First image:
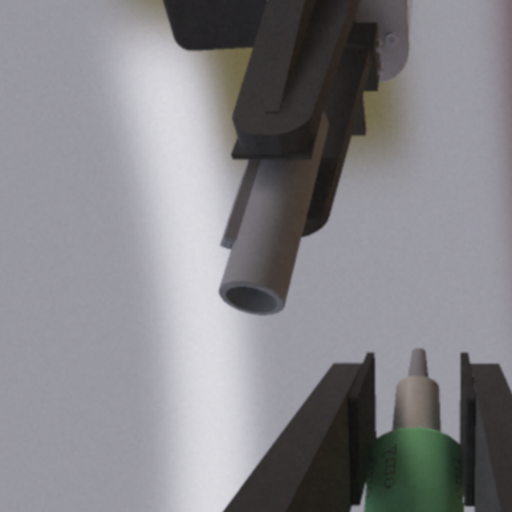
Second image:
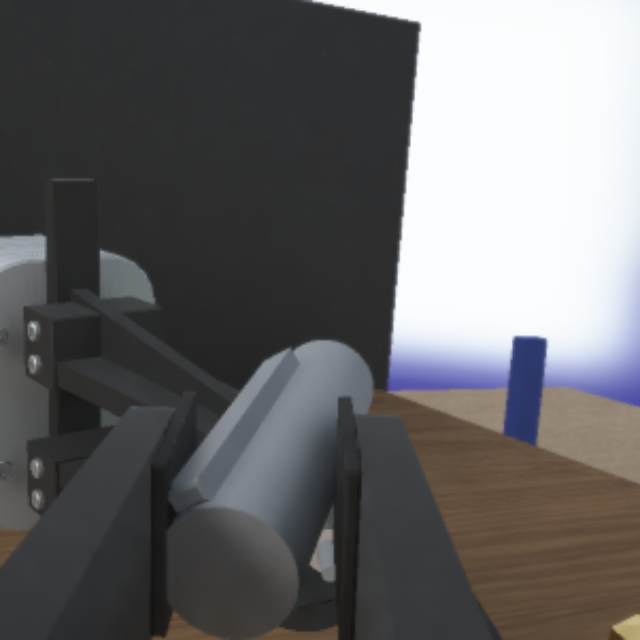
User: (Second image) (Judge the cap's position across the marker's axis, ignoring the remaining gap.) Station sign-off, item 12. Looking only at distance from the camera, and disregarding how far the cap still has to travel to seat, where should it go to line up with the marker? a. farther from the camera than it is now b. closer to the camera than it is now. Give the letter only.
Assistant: a
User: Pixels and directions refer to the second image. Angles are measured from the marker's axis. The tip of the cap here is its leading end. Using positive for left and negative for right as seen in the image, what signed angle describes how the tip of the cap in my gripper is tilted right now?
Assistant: -11.2°
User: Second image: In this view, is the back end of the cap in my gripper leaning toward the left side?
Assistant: Yes
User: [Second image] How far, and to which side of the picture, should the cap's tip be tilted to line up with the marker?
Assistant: 11.2° to the left
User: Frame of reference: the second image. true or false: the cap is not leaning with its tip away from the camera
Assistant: true
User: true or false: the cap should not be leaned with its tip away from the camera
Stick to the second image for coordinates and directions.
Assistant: false
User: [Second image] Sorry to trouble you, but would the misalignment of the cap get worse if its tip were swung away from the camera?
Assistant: No
